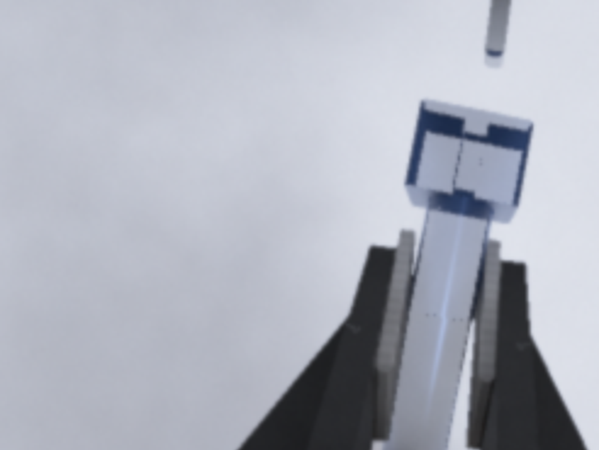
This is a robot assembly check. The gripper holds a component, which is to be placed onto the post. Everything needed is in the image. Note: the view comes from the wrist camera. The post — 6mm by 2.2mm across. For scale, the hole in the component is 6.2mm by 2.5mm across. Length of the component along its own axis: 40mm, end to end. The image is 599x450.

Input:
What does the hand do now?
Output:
Tilt the component's tail end 3° to the right and 4° further from the camera, pivoting on its leading end. Shift the component 0.9 mm to the right and 0.7 mm nearer to the camera. Then slide it straight on.
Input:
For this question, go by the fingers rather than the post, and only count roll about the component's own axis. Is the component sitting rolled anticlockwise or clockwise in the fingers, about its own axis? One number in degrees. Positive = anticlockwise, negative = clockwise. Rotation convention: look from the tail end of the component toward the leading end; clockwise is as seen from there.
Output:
+1
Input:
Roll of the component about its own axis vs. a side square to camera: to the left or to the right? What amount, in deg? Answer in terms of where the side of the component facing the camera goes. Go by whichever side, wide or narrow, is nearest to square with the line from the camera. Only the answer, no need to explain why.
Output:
1° left
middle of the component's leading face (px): (476,127)
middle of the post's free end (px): (493,62)
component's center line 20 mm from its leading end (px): (442,303)
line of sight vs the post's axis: 75°
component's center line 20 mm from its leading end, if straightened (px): (452,304)
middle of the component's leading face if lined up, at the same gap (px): (484,127)
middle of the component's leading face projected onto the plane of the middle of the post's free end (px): (484,63)
